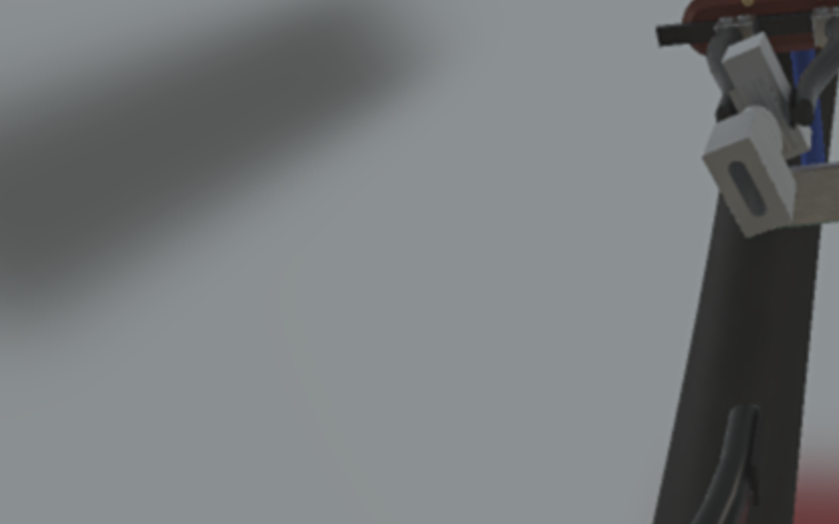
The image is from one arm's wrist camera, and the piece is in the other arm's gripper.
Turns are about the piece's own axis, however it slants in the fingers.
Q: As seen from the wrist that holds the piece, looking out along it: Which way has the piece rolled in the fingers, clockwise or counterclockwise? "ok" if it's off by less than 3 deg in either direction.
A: clockwise
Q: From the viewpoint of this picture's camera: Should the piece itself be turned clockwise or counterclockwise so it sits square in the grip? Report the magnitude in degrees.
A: 18 deg clockwise
